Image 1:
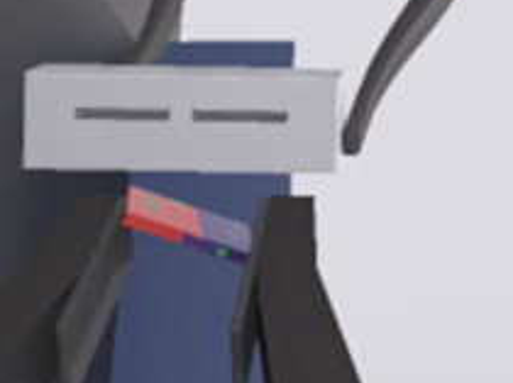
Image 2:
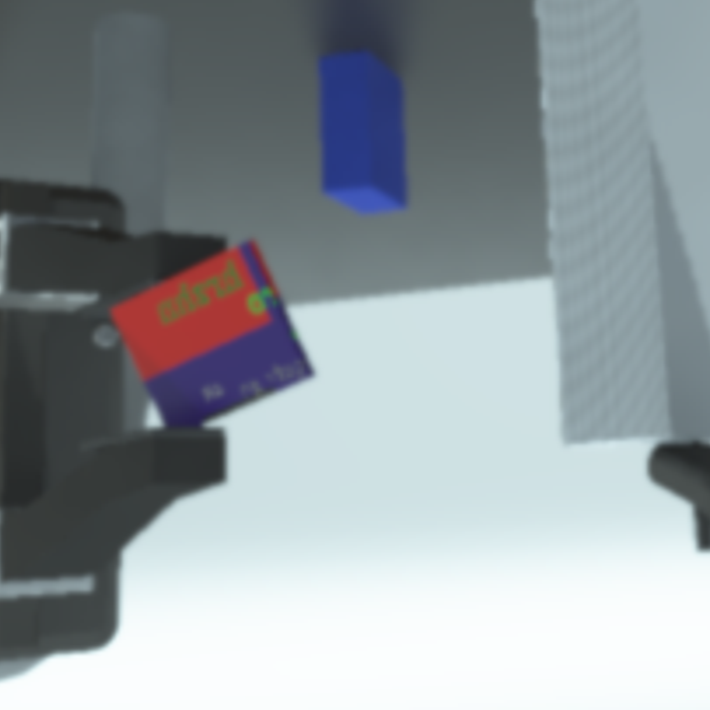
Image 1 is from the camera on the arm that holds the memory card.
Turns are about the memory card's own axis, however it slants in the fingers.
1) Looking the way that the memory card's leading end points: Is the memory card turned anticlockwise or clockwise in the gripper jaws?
Clockwise
